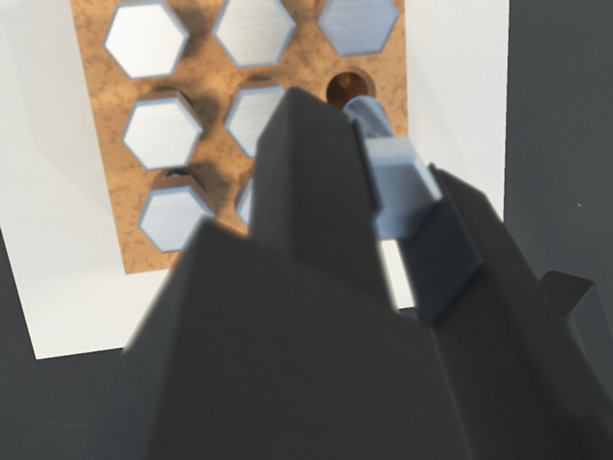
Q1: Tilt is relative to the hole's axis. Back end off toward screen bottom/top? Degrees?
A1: Toward screen bottom, 5.0°
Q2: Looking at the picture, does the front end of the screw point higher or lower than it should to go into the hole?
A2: higher
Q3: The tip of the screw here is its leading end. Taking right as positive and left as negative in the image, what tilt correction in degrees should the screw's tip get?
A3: -5.9°
